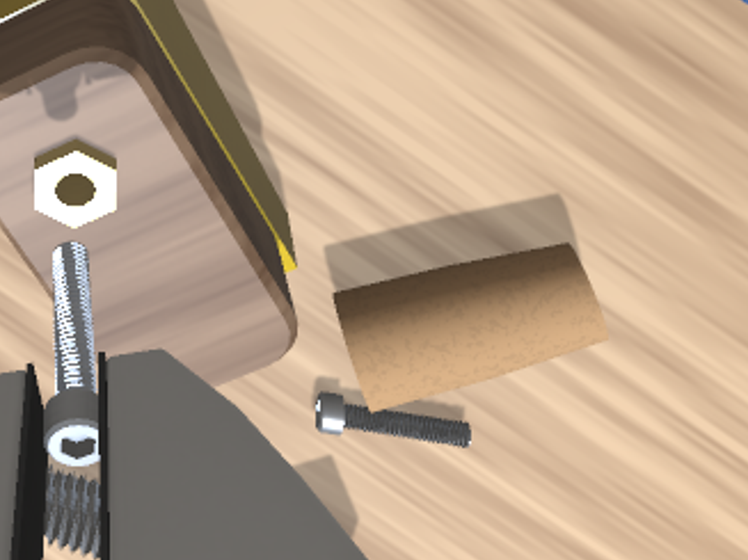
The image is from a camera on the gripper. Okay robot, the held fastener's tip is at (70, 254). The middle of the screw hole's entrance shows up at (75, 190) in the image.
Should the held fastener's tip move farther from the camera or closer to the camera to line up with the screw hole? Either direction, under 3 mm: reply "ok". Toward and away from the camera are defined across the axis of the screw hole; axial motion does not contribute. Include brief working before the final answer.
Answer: Tip at (70, 254), screw hole at (75, 190)
Gap along the axis ≈ 17.0 mm
Pushed straight in, it lands at (68, 158)
Its miss has a component of 32.3 px closer to the camera
Scale that way ≈ 6.69 px/mm
Offset = 32.3 / 6.69 = 4.8 mm
Answer: farther
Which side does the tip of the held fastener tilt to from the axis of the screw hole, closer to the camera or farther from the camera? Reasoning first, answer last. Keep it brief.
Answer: Tip at (70, 254)
20 mm back along its center line: (76, 409)
If it were straight, that would be at (73, 401)
The difference has a component of 9.0 px farther from the camera
At about 7.96 px/mm, that's 9.0 / 7.96 = 1.1 mm
Its tail end leans asin(1.1 / 20) = 3° that way, so its tip points closer to the camera
Answer: closer
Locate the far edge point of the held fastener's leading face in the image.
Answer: (70, 267)
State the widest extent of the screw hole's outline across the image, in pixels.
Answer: 41
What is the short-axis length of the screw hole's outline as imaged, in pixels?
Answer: 33
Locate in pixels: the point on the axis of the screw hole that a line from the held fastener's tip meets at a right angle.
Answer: (78, 288)
